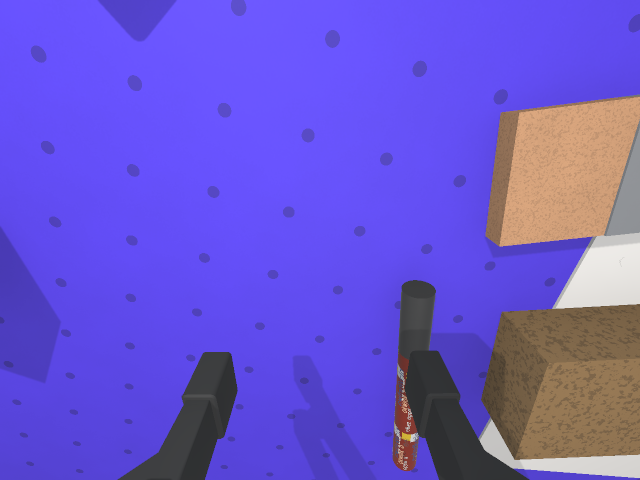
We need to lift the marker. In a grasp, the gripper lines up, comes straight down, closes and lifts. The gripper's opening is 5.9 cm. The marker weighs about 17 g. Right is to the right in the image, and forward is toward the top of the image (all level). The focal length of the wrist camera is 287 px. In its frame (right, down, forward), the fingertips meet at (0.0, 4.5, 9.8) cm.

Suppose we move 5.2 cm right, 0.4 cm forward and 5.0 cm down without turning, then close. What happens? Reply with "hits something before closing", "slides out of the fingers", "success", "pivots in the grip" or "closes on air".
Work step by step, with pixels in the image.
Open fingertips: (366, 282) and (484, 282)
Their height above the table: 0.6 cm
Way in: clear.
The fingers overlap it by 1.0 cm from their tips.
Width at the pads: 1.5 cm
Once gripped, the pads press on it head-on.
Weight: about 17 g
Center of mass: (410, 387), 6.8 cm horizontally from the middle of where it's gripped
The pads can hold that.
Answer: success

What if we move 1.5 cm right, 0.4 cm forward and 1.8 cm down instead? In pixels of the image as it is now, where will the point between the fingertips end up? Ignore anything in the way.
(357, 325)

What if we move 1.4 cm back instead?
(320, 398)

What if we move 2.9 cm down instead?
(320, 317)

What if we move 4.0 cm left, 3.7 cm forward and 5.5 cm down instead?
(233, 216)

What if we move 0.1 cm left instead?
(318, 371)

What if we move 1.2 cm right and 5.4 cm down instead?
(343, 285)

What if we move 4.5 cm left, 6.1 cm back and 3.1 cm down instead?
(235, 406)
